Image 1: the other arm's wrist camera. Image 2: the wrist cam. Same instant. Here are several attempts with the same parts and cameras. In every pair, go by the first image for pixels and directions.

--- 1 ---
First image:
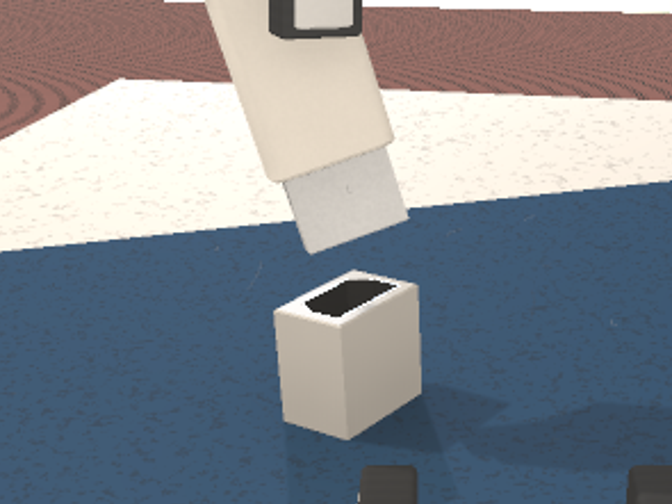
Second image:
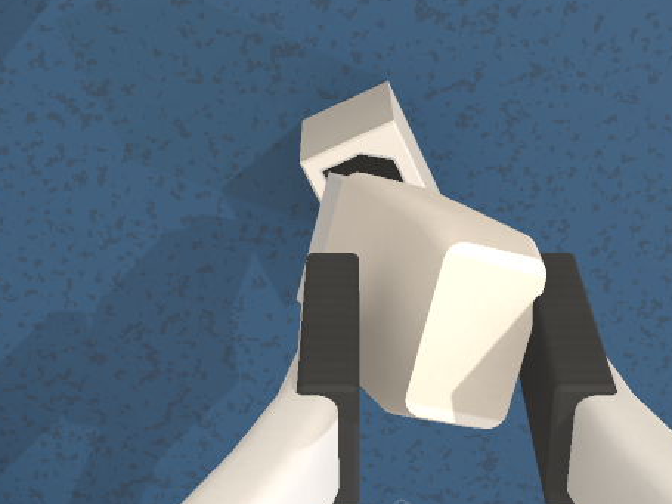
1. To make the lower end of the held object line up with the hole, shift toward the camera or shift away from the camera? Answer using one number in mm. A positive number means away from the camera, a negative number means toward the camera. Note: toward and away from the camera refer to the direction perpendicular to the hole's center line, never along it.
+5.2
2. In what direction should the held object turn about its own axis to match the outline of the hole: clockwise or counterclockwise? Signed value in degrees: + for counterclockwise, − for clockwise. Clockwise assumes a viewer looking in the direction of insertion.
+42
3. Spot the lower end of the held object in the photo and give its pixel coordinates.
(355, 233)
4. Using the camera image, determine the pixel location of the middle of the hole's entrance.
(346, 296)
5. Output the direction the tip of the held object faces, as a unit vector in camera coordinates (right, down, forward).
[0.30, 0.88, 0.37]

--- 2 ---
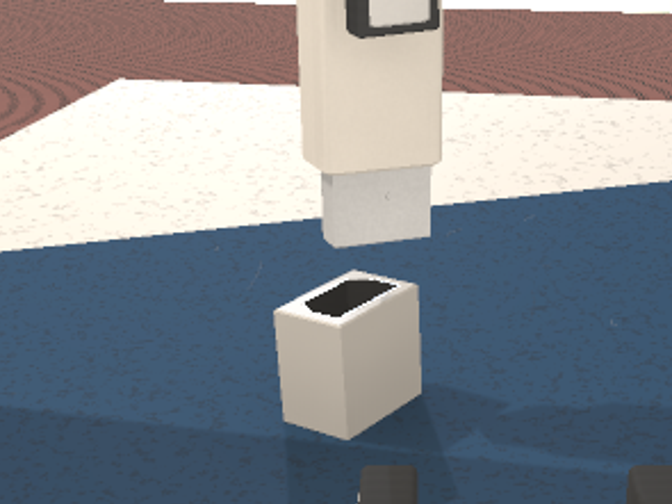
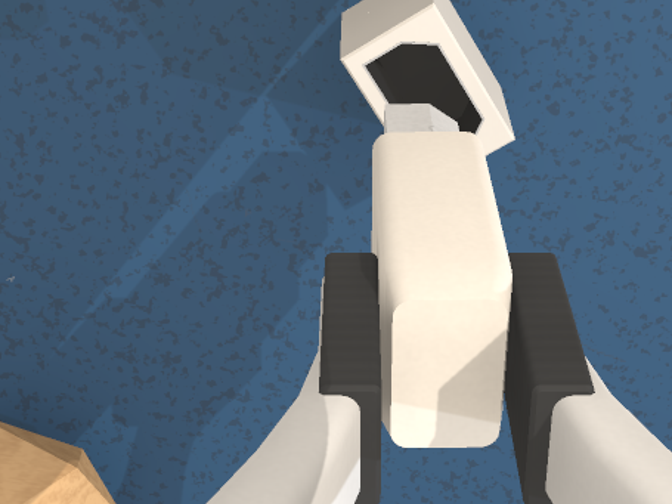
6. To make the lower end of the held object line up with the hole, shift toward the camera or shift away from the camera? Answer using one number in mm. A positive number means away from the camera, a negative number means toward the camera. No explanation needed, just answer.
-0.1
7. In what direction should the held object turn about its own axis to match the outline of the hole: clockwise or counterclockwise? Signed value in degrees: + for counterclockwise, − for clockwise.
+32
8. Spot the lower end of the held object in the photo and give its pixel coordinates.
(373, 235)
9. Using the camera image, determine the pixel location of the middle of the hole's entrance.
(346, 296)
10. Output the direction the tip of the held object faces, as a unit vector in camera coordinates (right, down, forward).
[-0.01, 0.87, 0.49]

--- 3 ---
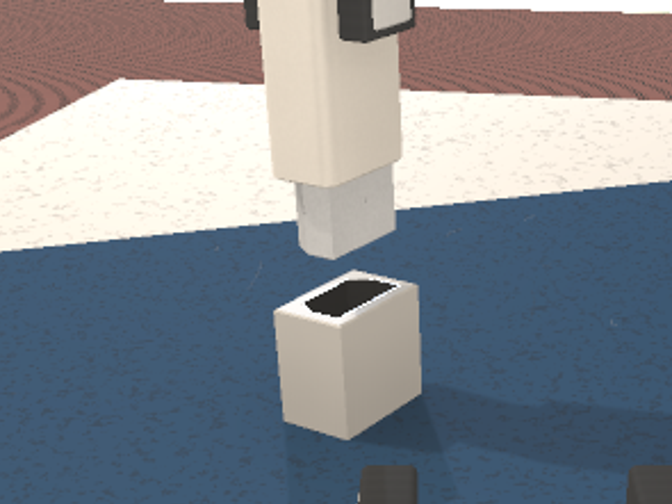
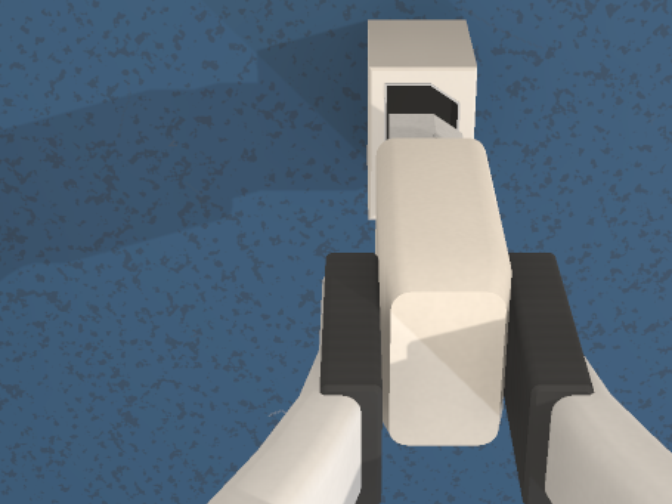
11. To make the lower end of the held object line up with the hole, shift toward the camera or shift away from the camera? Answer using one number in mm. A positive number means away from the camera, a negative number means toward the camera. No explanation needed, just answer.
0.0
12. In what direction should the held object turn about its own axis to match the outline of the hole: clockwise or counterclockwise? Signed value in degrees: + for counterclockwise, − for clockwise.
0
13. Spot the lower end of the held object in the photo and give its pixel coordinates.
(343, 240)
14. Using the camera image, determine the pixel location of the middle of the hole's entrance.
(346, 296)
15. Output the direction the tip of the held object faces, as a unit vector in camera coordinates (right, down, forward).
[0.03, 0.85, 0.52]

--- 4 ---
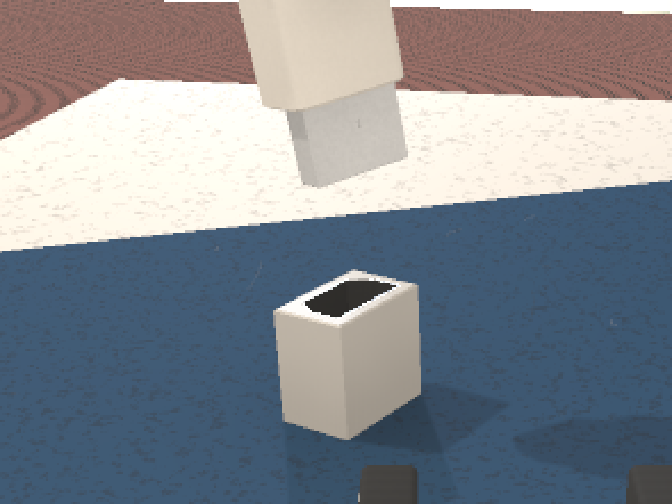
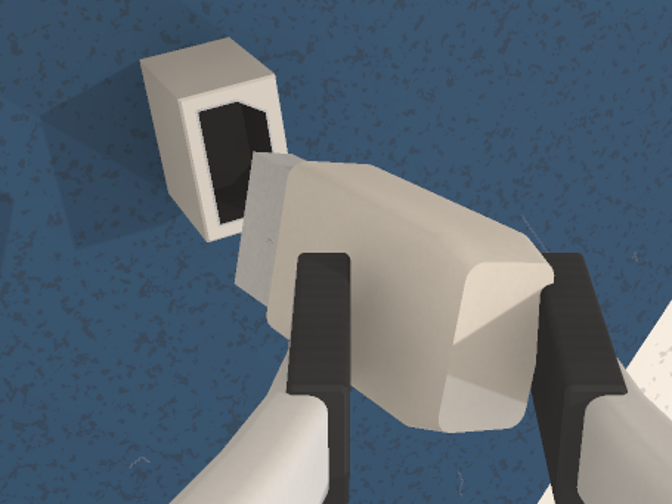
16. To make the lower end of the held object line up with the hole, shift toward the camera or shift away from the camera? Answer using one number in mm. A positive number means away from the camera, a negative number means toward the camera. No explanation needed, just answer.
+2.6
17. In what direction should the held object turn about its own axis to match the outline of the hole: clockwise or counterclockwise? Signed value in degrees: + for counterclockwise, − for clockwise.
+21
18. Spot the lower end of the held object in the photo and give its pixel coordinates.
(349, 169)
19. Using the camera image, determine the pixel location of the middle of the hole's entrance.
(346, 296)
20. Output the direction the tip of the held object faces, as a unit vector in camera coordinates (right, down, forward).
[0.18, 0.86, 0.48]

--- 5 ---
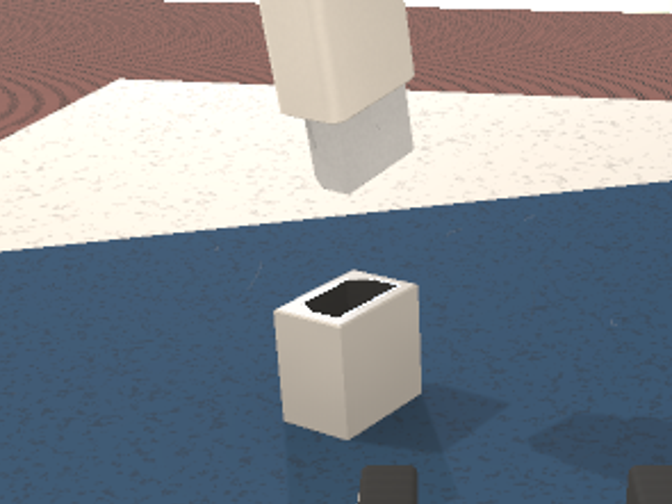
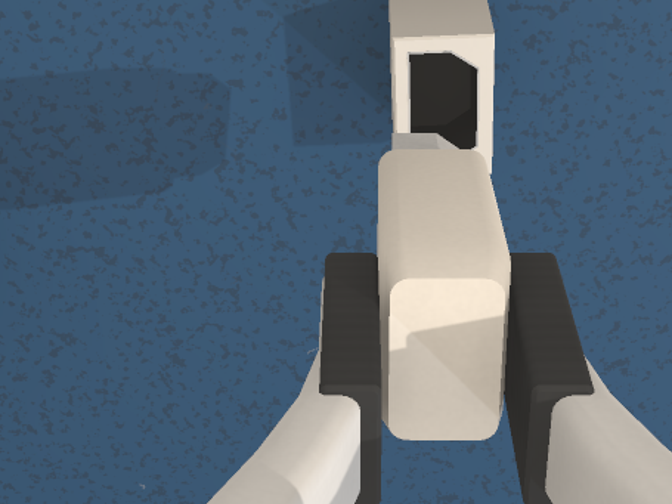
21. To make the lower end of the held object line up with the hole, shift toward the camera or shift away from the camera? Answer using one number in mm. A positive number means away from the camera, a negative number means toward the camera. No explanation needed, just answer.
+1.4
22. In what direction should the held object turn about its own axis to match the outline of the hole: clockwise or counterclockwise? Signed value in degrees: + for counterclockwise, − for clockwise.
+2
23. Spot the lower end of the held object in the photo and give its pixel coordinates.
(360, 167)
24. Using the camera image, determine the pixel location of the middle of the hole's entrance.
(346, 296)
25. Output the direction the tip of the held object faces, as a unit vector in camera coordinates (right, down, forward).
[0.12, 0.76, 0.64]

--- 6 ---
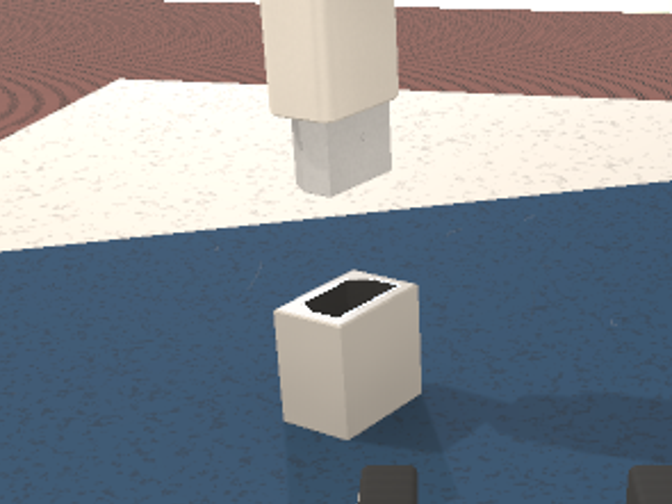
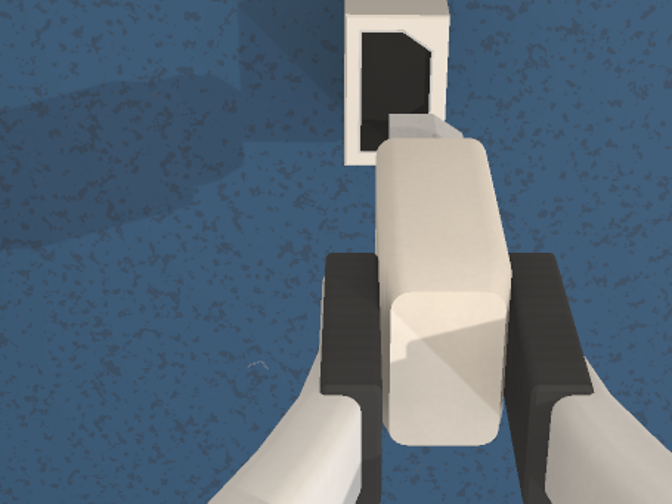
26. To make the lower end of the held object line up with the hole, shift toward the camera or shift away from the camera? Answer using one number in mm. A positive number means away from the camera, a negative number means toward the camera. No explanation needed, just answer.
-6.4
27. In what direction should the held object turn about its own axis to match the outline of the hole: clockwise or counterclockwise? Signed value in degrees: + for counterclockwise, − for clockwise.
-1
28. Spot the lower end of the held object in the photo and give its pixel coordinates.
(340, 180)
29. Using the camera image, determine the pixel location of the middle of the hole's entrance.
(346, 296)
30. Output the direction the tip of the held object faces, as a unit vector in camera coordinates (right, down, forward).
[0.03, 0.85, 0.52]
